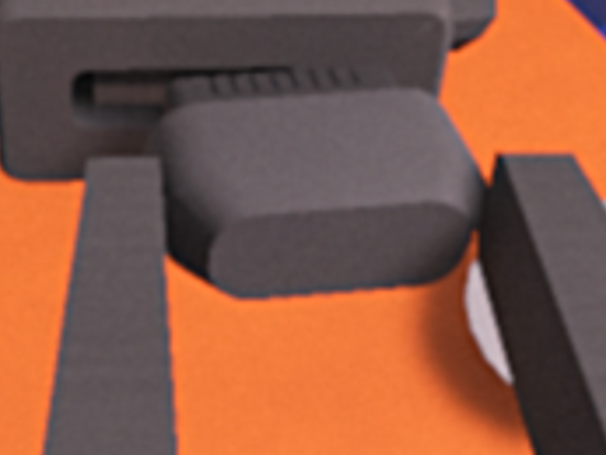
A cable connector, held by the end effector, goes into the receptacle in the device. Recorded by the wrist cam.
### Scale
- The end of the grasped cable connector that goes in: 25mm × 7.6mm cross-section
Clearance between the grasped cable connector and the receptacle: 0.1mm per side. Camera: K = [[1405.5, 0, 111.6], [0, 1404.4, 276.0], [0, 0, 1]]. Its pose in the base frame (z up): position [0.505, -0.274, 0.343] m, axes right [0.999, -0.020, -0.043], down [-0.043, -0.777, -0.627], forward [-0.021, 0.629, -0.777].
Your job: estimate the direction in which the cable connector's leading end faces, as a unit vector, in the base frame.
[-0.11, 0.97, -0.24]

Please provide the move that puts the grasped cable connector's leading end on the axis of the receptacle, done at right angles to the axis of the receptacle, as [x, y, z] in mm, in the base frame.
[-9.8, 0.0, -0.2]

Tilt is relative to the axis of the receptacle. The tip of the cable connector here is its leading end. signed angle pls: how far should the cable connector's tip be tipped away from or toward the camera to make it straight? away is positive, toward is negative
-6°

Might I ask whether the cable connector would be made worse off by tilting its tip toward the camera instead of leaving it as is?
No

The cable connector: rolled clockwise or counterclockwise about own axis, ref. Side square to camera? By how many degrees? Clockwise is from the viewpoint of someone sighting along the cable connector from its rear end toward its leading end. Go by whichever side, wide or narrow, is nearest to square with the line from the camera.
clockwise, 22°

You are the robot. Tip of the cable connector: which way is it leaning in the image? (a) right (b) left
b

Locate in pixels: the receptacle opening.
(186, 98)

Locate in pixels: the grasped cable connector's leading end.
(277, 101)

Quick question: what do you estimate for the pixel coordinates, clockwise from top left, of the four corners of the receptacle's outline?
(69, 69), (304, 66), (298, 125), (71, 128)

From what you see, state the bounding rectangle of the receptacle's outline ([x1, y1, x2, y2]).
[69, 66, 304, 128]

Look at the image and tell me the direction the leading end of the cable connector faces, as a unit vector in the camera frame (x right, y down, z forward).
[-0.12, -0.60, 0.79]

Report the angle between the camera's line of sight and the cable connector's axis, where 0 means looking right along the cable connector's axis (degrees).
33°

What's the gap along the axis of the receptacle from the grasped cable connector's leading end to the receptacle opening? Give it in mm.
1.7 mm

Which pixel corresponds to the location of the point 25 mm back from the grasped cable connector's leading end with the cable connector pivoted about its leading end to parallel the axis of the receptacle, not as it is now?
(303, 259)

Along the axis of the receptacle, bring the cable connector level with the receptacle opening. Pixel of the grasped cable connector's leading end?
(275, 92)
